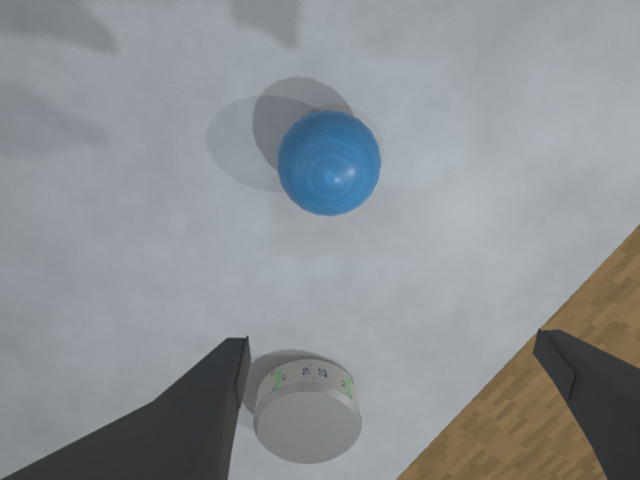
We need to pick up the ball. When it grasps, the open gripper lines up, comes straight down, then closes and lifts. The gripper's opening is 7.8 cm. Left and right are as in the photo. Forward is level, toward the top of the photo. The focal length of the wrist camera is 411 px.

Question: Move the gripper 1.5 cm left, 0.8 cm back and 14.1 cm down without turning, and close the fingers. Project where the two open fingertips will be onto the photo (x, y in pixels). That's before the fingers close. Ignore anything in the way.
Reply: [261, 205] and [392, 202]

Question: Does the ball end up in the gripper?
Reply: No

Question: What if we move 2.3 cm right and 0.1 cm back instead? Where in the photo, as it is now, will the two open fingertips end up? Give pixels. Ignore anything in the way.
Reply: [333, 351] and [617, 344]

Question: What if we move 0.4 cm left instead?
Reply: [235, 347] and [520, 340]

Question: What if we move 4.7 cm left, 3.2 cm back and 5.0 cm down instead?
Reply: [161, 331] and [348, 327]

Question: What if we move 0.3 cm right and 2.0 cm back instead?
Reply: [266, 402] and [531, 396]
